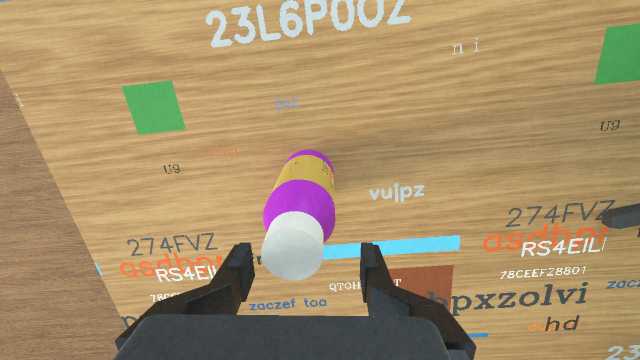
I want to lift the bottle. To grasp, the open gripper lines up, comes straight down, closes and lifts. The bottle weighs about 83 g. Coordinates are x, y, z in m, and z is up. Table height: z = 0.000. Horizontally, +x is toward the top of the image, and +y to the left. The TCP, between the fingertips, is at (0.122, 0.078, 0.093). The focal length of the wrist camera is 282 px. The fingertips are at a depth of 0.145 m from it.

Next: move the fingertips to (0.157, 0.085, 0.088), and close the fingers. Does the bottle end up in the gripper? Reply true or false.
false

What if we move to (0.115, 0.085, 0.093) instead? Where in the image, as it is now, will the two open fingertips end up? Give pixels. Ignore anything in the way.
(241, 270) and (345, 271)

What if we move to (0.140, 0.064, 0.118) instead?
(267, 263) and (404, 263)
